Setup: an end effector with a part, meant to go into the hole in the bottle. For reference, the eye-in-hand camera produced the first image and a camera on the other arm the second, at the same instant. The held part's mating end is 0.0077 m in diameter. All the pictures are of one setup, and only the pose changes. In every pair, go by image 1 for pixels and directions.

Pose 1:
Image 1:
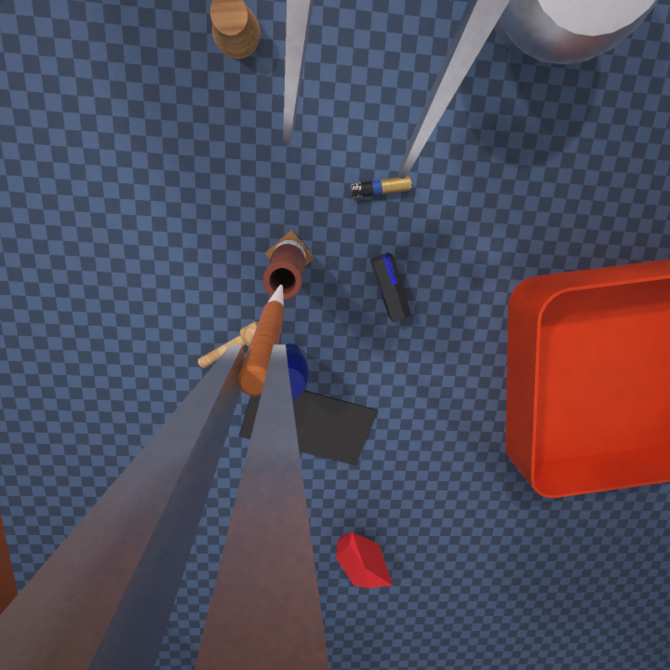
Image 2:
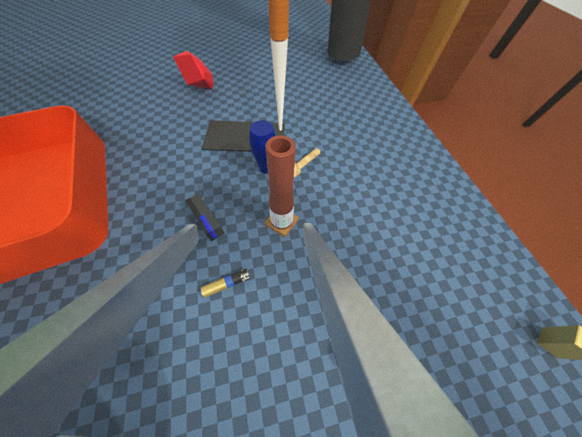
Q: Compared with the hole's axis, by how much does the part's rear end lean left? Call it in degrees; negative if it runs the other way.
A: 0
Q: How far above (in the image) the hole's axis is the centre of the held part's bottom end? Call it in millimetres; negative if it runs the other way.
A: 0.0
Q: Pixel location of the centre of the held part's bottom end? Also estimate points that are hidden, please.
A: [281, 286]
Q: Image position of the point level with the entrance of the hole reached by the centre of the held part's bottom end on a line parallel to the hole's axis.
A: [282, 281]
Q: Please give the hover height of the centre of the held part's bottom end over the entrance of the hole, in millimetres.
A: 13.0 mm

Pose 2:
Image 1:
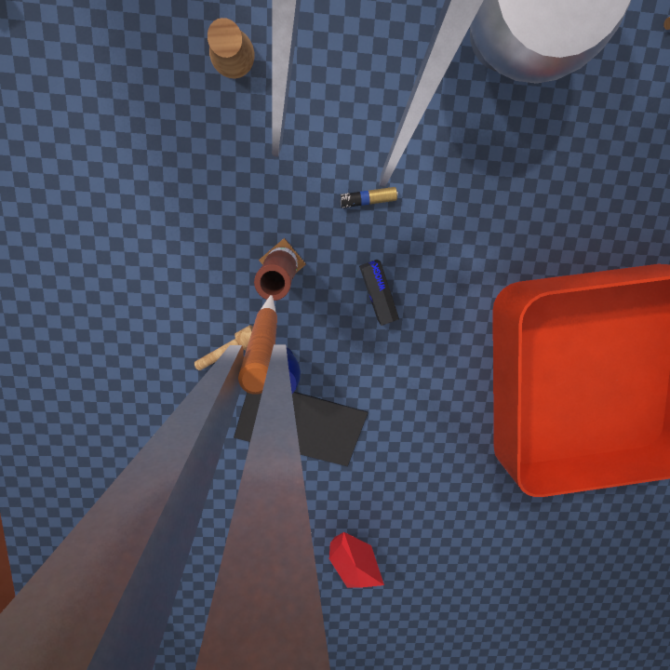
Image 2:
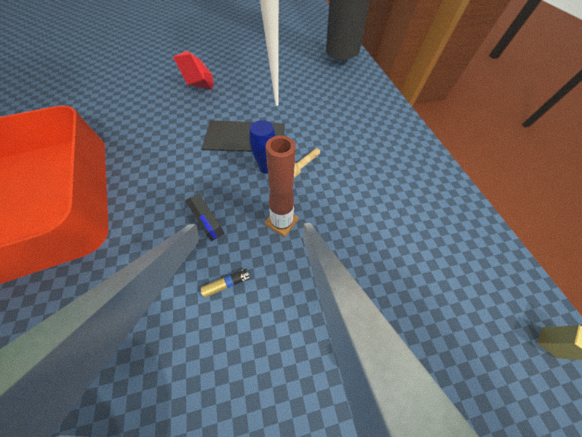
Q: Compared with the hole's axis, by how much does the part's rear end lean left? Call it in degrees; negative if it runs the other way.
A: -3
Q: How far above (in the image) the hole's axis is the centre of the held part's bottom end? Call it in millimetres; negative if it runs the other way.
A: -2.5
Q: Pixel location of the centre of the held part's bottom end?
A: [271, 296]
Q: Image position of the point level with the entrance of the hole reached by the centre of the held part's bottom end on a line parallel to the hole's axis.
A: [275, 287]
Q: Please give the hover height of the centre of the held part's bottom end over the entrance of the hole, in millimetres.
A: 28.2 mm

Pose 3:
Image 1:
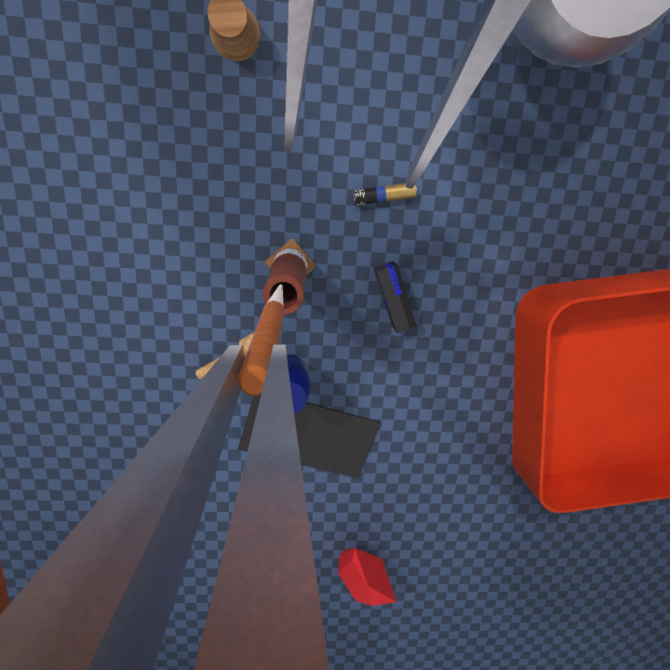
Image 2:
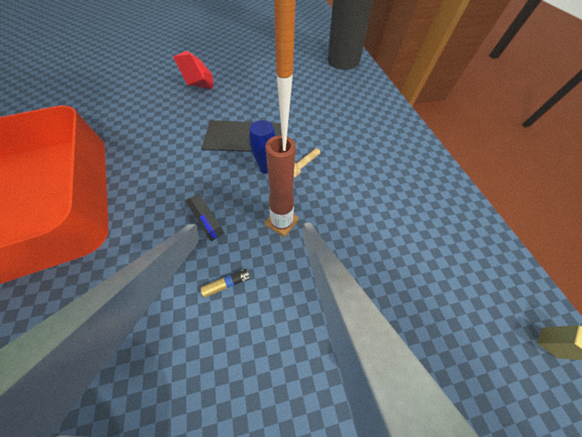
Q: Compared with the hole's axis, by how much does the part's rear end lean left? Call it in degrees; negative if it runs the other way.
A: 0
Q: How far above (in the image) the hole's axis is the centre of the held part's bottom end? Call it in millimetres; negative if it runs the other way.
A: +4.9
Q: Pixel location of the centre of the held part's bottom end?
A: [280, 286]
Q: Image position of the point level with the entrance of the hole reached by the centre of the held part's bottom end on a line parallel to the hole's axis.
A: [280, 285]
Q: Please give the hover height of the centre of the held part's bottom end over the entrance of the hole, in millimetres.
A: 0.2 mm
